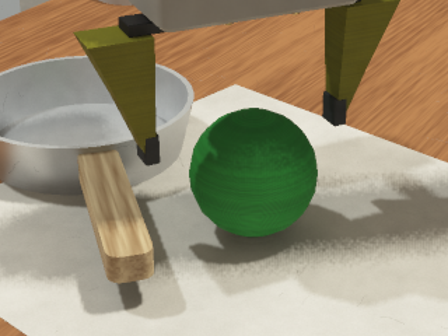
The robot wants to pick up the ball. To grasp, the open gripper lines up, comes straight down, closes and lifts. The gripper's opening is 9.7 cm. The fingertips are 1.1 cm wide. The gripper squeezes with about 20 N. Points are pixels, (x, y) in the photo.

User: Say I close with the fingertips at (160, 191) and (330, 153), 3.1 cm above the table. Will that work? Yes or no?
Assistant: Yes
